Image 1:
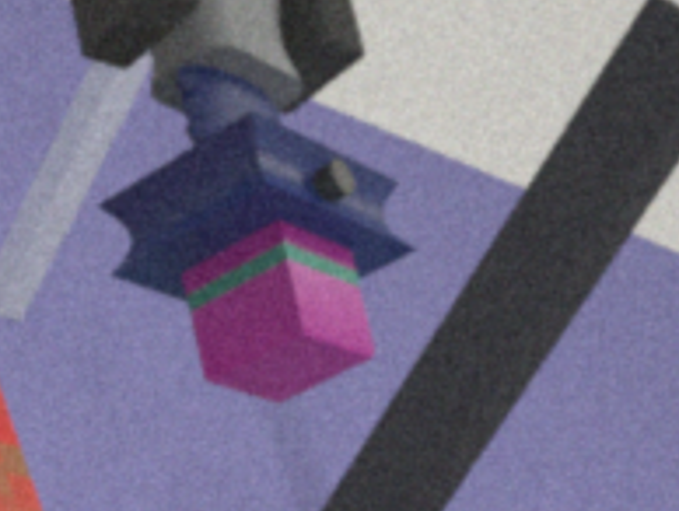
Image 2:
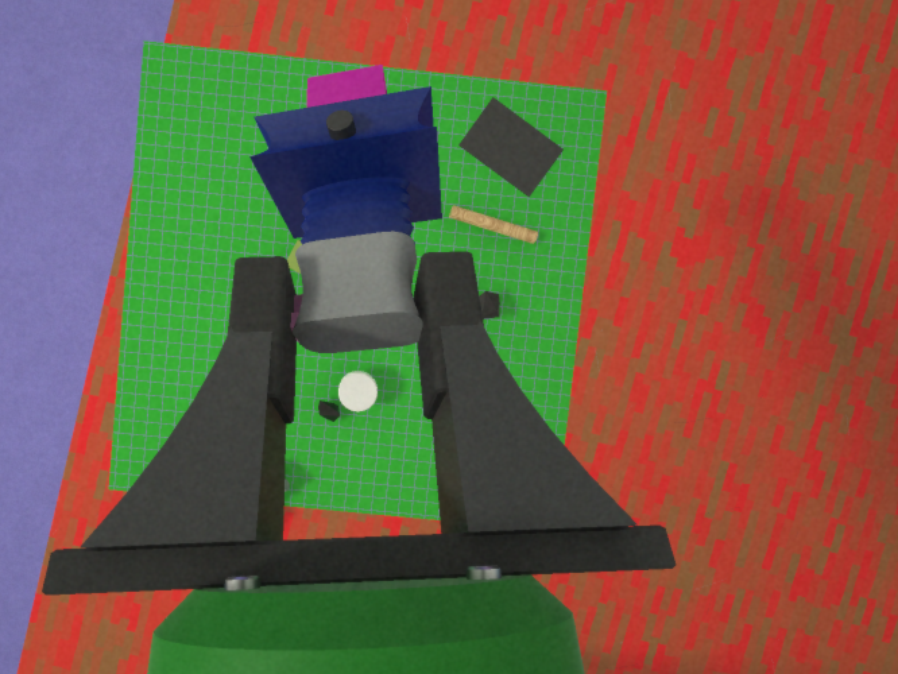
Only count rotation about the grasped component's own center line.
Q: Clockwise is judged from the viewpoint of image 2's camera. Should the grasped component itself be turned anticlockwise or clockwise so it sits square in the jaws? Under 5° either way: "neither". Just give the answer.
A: Clockwise
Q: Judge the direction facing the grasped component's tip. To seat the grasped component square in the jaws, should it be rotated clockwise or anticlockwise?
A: Anticlockwise
